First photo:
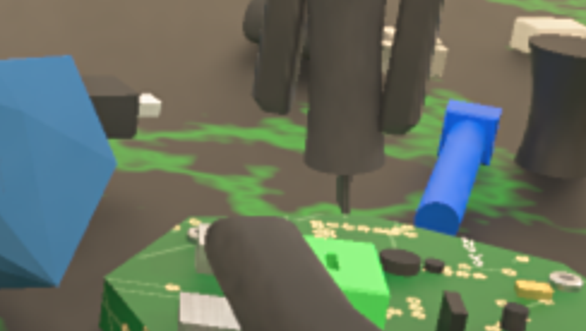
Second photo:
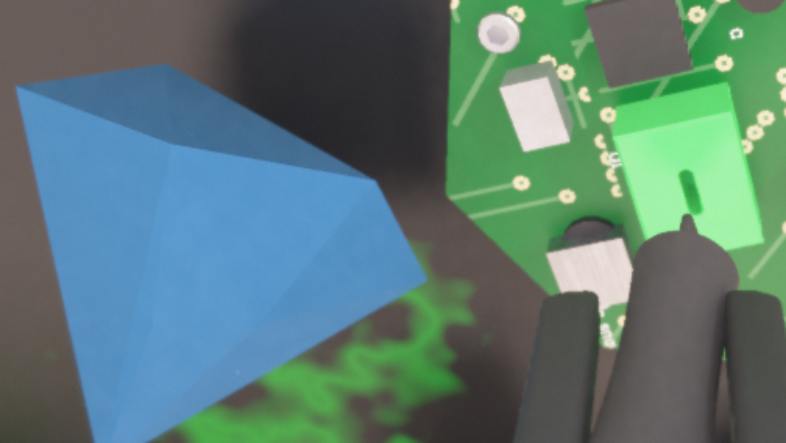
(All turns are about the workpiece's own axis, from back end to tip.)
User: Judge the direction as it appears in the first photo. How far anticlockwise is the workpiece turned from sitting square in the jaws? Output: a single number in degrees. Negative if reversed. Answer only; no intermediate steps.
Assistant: 17
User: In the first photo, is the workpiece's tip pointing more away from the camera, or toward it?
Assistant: Away
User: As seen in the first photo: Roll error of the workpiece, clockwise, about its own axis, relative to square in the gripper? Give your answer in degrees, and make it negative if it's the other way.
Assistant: -17
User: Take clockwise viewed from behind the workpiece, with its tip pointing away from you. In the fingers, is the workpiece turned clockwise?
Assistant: No
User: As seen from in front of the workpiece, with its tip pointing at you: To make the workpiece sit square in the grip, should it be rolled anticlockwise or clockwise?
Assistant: Anticlockwise
